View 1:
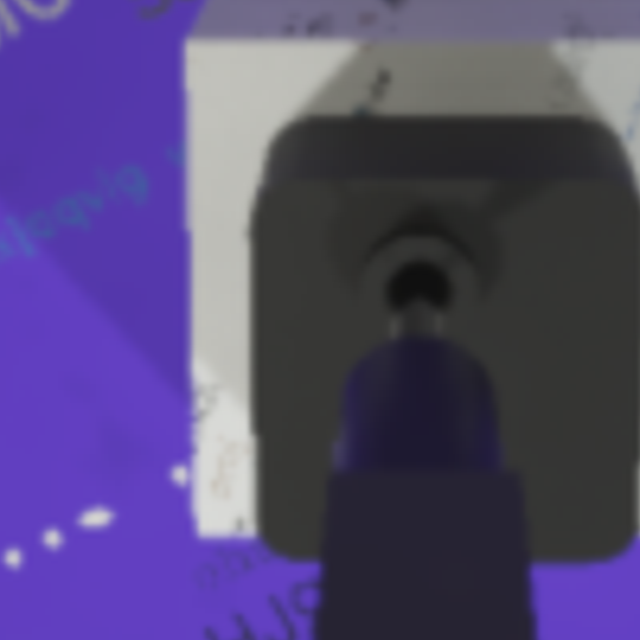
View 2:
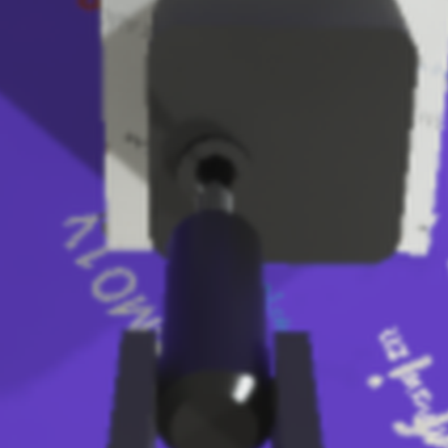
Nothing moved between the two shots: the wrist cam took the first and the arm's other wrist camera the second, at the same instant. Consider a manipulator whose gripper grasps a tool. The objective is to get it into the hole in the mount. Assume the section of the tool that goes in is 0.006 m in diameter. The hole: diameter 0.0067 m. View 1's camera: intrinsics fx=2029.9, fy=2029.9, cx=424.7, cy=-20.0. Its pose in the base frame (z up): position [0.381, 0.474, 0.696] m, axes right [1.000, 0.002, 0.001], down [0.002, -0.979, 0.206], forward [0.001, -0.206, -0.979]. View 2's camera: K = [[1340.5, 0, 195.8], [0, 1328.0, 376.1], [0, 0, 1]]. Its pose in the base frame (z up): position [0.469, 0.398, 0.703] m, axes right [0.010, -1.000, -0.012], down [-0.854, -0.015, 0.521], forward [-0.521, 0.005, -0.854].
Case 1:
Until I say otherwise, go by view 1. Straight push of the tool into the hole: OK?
Yes. It's lined up and straight, so push it straight in.
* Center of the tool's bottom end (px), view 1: [418, 300]
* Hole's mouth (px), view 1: [419, 291]
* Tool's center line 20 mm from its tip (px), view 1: [419, 376]
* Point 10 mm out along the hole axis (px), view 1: [419, 326]
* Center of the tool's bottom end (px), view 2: [214, 181]
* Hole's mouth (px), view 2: [214, 175]
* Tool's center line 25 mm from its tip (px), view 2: [214, 245]
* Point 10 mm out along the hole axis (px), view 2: [214, 199]
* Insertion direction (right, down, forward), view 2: [0.01, -0.52, 0.85]
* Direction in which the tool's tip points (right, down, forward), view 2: [0.01, -0.52, 0.86]
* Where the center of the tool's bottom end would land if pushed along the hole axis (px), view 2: [214, 175]
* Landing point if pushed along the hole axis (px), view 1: [419, 291]
